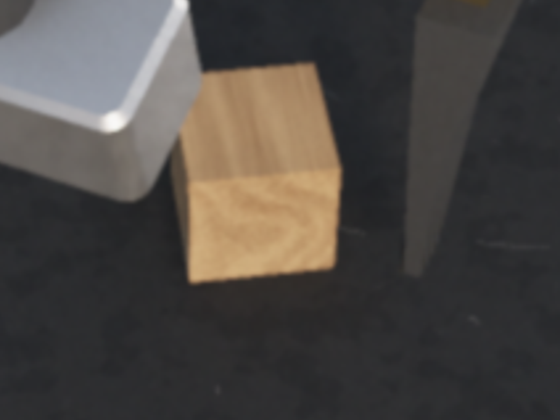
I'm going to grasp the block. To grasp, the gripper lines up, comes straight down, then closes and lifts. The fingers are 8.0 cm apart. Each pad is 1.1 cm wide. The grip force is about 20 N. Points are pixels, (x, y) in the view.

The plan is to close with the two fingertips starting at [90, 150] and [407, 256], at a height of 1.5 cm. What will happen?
It's held firmly, and lifts cleanly.
